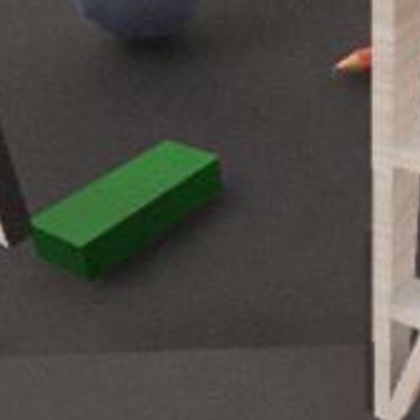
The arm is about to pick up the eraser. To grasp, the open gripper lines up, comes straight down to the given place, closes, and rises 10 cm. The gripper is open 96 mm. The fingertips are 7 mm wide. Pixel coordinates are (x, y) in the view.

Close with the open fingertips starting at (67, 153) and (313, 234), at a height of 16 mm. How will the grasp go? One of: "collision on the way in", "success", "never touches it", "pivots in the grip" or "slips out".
never touches it
